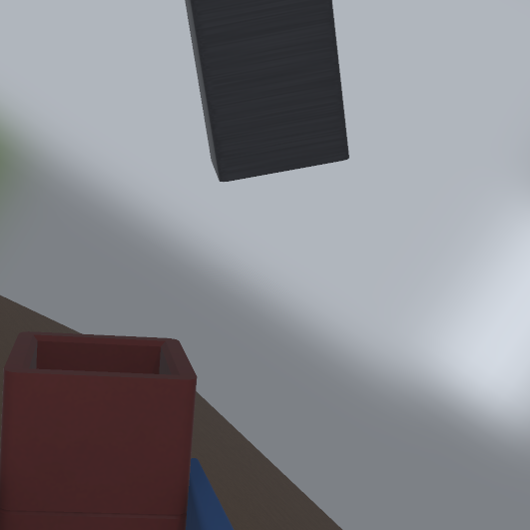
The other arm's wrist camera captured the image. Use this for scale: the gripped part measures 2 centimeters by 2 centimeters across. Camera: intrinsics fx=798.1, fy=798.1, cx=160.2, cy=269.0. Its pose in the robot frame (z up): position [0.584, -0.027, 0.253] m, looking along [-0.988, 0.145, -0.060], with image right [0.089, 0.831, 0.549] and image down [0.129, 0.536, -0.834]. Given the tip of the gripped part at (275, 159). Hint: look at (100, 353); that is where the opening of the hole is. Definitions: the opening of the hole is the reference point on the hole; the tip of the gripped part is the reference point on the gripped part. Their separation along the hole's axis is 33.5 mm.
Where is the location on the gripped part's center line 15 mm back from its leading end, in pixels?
(262, 65)
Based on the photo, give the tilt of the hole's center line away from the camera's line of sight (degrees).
76.7
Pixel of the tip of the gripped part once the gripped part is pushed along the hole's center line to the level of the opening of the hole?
(258, 360)
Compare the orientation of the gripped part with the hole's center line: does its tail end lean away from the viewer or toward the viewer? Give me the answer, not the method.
toward
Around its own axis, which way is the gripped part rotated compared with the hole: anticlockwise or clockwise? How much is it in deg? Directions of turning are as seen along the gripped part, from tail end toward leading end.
4.9° clockwise
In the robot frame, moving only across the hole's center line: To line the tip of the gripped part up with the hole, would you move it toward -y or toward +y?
-y
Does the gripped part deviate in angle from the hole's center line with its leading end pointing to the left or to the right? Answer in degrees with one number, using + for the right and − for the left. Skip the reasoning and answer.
13.6
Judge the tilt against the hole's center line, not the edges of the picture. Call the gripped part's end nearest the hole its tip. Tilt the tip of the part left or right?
Left
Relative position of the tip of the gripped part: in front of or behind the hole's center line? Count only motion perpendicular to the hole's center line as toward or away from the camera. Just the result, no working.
behind
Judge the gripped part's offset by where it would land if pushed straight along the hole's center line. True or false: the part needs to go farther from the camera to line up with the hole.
False
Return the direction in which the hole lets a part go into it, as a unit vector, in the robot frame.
[0.00, 0.49, -0.87]
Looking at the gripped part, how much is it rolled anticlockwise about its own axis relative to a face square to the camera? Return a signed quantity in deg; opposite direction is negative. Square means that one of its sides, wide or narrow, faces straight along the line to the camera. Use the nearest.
6.9
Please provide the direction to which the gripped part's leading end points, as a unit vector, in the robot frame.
[-0.17, 0.70, -0.70]
